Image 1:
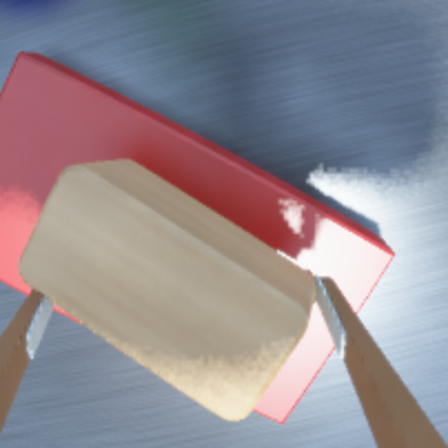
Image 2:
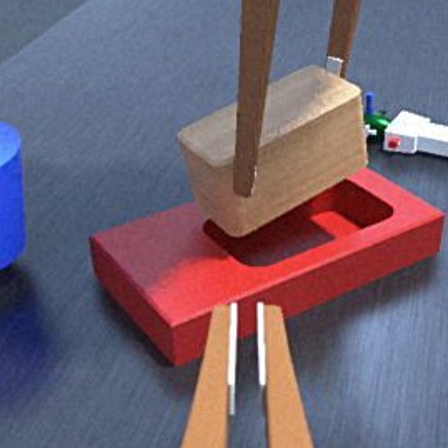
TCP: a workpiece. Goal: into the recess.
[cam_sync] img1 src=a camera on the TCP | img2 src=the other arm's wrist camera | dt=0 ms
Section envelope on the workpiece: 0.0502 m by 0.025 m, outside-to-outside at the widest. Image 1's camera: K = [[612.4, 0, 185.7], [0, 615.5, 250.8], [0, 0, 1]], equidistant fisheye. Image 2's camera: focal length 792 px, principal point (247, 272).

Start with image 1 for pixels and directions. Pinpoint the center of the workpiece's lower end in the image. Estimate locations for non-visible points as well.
(191, 264)
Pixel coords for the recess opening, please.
(187, 279)
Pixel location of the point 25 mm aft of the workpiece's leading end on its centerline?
(154, 293)
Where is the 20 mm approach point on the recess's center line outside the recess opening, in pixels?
(180, 313)
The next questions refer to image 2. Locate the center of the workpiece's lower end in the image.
(282, 185)
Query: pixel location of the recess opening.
(299, 218)
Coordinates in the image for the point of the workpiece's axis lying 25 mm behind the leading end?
(269, 114)
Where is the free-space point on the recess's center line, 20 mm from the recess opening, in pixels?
(301, 159)
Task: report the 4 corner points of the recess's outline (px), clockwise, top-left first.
(193, 223), (339, 172), (404, 212), (251, 273)
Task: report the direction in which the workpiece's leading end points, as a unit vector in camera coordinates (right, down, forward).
[0.19, 0.73, 0.66]
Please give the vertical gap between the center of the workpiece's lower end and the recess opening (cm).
0.92 cm
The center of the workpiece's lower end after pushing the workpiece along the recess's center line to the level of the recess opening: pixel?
(282, 211)
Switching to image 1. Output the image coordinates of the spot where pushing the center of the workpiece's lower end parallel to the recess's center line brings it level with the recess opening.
(193, 252)
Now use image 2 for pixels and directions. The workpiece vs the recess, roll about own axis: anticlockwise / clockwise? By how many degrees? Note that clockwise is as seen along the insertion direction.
Clockwise, 2°
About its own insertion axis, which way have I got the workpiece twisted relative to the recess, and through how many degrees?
Clockwise, through 2 degrees.
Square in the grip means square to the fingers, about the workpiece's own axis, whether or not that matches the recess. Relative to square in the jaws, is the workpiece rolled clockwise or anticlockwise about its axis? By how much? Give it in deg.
Clockwise, 30°
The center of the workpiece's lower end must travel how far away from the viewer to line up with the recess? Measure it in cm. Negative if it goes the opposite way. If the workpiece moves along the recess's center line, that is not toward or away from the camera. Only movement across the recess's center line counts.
-0.41
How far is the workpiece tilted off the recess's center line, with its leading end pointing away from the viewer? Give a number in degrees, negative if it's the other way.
7
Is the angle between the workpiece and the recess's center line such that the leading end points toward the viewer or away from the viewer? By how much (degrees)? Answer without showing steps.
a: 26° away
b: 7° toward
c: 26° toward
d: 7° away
d
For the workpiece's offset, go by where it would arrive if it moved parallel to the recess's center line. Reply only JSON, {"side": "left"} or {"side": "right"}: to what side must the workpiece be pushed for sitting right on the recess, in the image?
{"side": "right"}
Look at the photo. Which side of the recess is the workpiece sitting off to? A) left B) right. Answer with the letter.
A
